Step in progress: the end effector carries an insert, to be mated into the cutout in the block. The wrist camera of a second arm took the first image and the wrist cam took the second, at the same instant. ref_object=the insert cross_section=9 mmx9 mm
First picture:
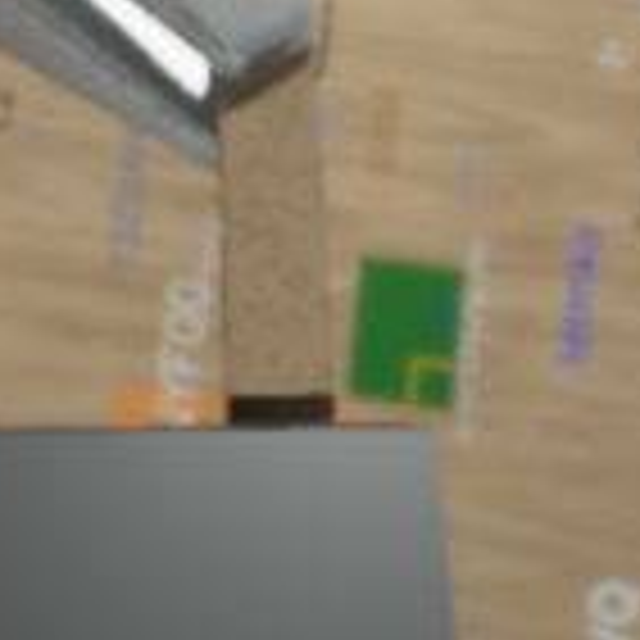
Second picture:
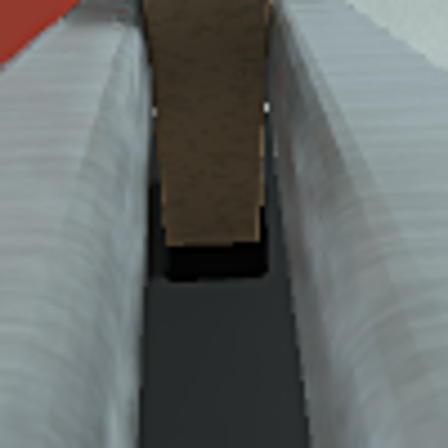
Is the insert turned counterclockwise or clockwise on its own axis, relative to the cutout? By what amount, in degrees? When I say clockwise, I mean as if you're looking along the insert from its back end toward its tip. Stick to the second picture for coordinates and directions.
0.0°

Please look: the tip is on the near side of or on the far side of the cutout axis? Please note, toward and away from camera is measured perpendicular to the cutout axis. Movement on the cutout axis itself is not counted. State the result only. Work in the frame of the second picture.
Far side

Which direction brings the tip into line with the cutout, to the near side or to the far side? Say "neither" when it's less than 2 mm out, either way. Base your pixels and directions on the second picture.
neither

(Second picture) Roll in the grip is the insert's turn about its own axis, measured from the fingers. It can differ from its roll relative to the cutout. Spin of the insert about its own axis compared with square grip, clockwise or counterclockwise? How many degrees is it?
0.0°

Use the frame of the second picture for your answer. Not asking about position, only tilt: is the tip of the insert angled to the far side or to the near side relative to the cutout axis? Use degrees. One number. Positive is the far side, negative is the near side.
0.1
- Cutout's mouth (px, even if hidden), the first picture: x=263, y=471
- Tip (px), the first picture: x=280, y=426
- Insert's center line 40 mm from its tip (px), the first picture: x=265, y=80
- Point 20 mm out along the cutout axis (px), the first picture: x=256, y=283
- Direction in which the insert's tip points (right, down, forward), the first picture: [0.02, 0.85, -0.52]
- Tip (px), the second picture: x=211, y=199
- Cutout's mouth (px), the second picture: x=213, y=229
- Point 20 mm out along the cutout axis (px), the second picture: x=210, y=160
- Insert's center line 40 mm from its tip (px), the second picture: x=206, y=36
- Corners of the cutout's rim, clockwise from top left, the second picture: x=160, y=181, x=263, y=177, x=268, y=277, x=163, y=282
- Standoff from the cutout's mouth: 4.7 mm
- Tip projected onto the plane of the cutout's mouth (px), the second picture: x=211, y=214
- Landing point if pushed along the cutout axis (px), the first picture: x=282, y=472
